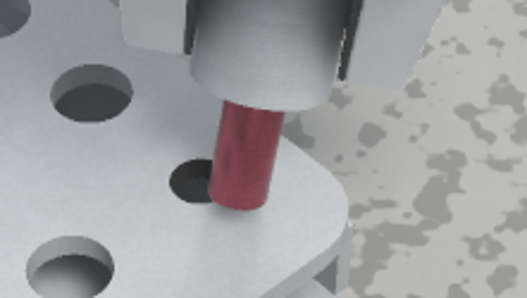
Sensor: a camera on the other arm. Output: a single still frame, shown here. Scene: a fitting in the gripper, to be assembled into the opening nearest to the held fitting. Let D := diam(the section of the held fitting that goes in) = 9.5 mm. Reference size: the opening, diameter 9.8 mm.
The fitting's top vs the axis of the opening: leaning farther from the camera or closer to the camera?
farther
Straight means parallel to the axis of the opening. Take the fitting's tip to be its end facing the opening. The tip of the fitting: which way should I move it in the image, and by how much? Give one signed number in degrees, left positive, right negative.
-10°
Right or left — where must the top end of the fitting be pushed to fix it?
It must be pushed to the left.
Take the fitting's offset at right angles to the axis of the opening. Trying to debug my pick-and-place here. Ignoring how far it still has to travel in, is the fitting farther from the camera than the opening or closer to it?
Closer
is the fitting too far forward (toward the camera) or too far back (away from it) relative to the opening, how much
too far forward, 6.0 mm
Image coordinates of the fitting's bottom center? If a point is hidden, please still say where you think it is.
(236, 196)
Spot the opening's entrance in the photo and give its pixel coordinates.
(199, 181)
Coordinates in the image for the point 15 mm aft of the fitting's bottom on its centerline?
(254, 107)
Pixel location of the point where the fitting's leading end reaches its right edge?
(265, 200)
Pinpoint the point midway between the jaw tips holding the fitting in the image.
(271, 24)
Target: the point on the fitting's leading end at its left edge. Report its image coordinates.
(208, 192)
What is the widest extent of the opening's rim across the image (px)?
62
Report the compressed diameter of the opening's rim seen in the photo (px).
45
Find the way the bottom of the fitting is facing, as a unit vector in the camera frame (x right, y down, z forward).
[-0.14, 0.79, 0.60]
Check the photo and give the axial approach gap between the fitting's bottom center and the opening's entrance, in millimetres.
2.9
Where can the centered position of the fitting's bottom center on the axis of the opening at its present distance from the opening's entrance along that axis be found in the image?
(199, 168)
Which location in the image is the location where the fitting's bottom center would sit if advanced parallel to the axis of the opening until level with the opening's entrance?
(236, 209)
